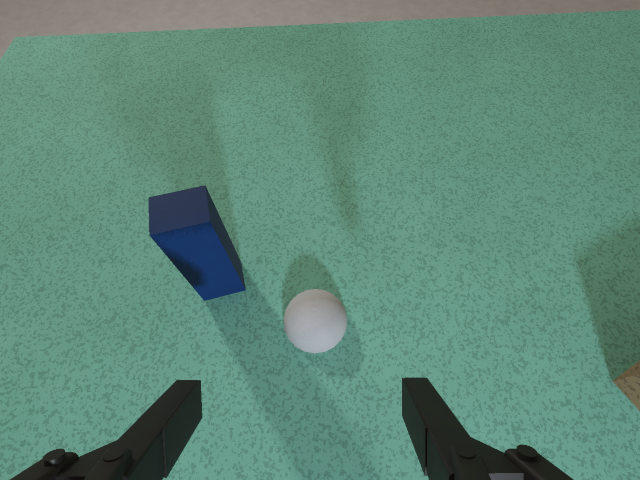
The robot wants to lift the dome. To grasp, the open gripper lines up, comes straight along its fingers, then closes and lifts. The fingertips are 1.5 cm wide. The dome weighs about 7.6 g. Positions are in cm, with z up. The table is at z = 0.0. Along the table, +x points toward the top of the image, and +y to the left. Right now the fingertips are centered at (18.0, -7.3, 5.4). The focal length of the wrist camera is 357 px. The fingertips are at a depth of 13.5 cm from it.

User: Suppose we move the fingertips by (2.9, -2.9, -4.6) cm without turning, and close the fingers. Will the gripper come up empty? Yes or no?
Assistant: Yes

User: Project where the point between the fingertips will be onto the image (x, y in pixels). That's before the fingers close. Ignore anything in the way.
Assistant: (362, 348)
